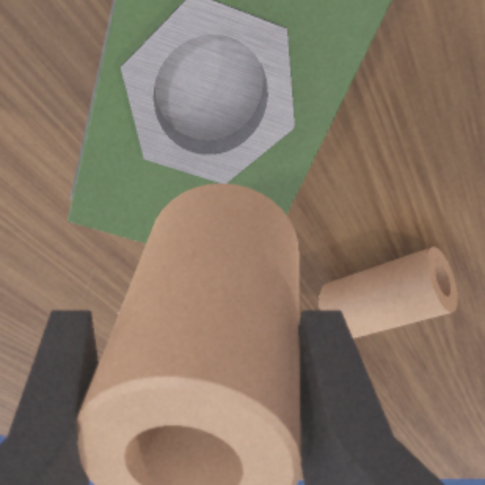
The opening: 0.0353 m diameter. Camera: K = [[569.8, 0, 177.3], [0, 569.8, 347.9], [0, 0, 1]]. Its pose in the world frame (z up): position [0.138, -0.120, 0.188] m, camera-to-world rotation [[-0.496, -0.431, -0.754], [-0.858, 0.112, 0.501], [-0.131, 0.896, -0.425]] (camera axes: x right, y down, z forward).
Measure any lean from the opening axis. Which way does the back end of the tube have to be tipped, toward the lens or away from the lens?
Away from the lens
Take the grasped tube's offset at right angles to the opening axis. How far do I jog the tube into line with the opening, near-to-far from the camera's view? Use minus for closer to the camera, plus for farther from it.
-14 mm
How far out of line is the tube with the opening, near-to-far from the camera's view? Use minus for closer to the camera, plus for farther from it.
+14 mm
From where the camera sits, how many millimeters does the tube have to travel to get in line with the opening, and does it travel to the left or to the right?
2 mm, to the right
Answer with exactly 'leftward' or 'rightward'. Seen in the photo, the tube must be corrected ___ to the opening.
rightward
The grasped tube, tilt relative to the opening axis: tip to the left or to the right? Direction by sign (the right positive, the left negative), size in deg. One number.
9
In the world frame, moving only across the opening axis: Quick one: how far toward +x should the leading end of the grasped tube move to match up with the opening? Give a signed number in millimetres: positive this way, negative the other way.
11
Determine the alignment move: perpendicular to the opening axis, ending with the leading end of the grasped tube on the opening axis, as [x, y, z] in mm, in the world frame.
[11.5, -5.6, -5.7]
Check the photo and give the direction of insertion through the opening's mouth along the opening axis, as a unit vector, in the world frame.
[-0.30, 0.31, -0.90]
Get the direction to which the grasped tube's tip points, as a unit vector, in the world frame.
[-0.37, 0.17, -0.91]
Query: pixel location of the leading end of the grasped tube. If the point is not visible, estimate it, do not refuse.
(222, 254)
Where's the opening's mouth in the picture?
(210, 98)
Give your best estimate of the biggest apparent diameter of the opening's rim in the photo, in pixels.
121 px
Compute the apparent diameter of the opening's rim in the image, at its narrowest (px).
113 px
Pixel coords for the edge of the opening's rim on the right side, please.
(267, 88)
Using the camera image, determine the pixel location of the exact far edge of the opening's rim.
(217, 154)
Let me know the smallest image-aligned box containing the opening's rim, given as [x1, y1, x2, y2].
[153, 34, 268, 154]
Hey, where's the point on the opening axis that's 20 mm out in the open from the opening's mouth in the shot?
(213, 120)
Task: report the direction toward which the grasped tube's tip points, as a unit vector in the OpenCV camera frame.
[0.16, -0.64, 0.75]
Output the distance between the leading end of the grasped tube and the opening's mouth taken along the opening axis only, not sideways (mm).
69 mm
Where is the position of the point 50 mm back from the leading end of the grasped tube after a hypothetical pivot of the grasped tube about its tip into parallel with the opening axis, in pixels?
(241, 412)
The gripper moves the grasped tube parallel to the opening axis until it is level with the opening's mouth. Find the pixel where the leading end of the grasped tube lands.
(209, 143)
